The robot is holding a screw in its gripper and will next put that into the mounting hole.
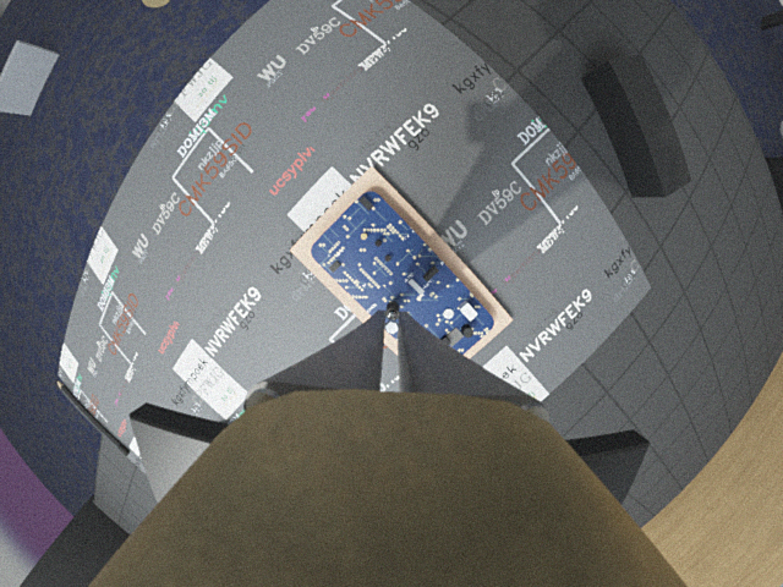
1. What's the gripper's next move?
It's lined up and straight, so push it straight in.
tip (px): (392, 314)
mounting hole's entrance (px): (392, 314)
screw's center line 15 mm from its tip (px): (391, 323)
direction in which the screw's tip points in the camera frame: [0.02, -0.24, 0.97]
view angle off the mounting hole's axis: 18°
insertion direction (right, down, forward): [0.01, -0.24, 0.97]
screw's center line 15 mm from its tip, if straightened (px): (392, 323)
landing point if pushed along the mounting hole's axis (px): (392, 313)
